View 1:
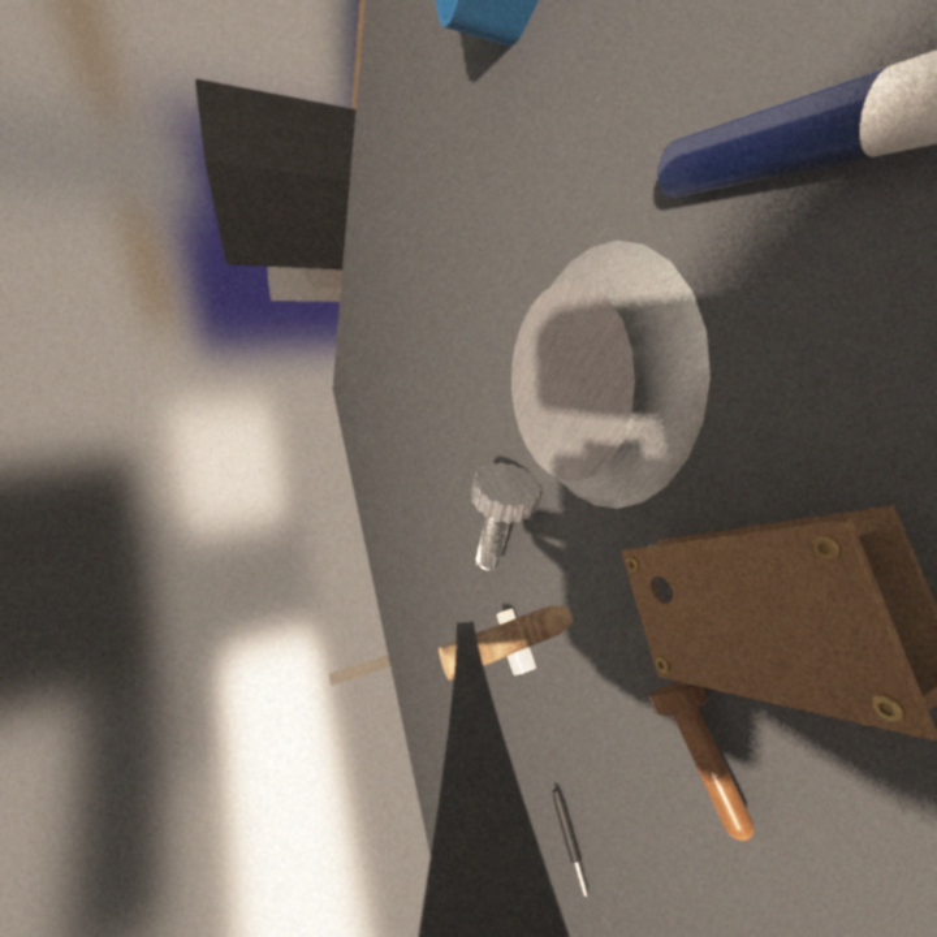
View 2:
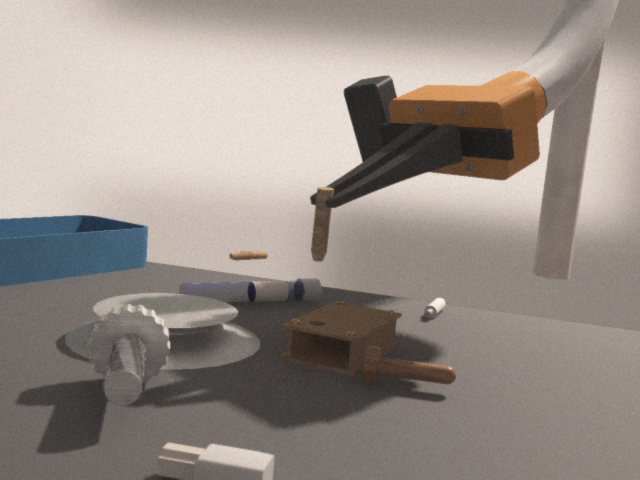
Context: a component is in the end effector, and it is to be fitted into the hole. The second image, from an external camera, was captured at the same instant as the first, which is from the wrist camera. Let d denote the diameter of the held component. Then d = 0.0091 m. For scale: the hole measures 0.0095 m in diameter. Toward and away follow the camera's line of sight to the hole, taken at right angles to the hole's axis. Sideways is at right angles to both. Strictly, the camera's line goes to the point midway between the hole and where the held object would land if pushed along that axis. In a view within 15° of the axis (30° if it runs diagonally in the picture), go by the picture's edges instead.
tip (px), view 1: x=567, y=614
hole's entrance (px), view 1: x=661, y=590
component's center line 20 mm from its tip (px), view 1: x=511, y=636
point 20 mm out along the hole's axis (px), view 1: x=616, y=605
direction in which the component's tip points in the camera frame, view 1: [0.92, -0.22, 0.33]
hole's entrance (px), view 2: x=317, y=323
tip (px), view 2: x=317, y=260
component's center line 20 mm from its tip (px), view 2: x=321, y=226
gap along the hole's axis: 37.3 mm
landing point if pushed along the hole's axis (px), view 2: x=312, y=323
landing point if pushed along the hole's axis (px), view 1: x=653, y=585
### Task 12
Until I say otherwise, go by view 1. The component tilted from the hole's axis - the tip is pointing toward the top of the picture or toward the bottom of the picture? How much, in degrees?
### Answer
2.6° up
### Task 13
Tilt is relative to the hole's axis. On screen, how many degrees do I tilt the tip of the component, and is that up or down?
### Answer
2.6°, down
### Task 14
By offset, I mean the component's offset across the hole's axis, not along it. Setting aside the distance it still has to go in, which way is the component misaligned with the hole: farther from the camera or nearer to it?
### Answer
Farther
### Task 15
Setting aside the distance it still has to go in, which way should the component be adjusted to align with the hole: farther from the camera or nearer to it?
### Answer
Nearer
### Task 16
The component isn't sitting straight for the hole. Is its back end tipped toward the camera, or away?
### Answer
Away
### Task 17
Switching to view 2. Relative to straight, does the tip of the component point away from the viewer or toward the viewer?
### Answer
away
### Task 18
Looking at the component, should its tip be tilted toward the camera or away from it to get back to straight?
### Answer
toward
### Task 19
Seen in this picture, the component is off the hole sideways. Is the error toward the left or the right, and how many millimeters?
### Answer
Toward the left, 2.6 mm
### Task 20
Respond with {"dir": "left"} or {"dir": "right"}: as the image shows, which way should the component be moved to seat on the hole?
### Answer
{"dir": "right"}
